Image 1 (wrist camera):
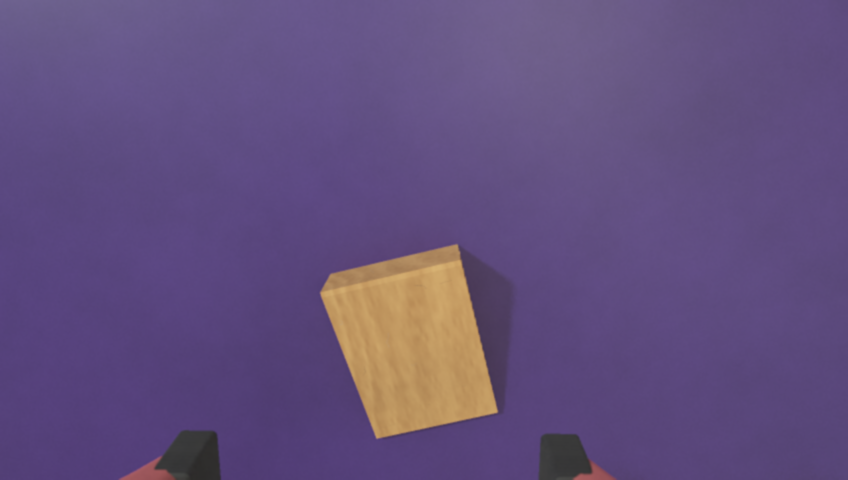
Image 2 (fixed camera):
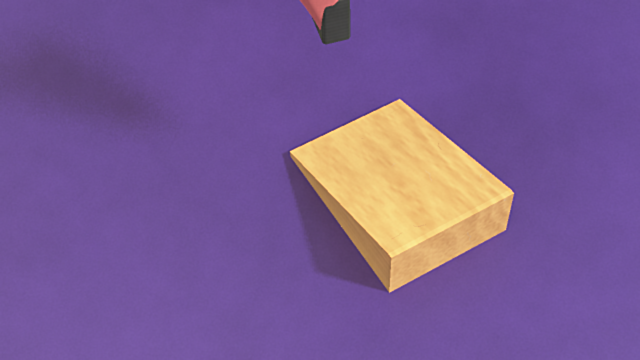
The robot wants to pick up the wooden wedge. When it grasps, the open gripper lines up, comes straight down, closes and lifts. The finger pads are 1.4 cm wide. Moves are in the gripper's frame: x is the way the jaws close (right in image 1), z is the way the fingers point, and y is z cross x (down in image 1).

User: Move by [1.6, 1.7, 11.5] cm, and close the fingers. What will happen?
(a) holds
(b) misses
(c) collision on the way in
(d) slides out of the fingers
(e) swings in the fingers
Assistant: c

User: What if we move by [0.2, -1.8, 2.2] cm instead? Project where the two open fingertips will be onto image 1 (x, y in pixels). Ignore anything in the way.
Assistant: [255, 342] and [534, 344]

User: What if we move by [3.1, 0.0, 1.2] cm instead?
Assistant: [380, 437] and [671, 440]

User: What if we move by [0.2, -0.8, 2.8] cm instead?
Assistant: [266, 371] and [530, 373]

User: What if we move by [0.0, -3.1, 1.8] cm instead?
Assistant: [238, 293] and [530, 295]
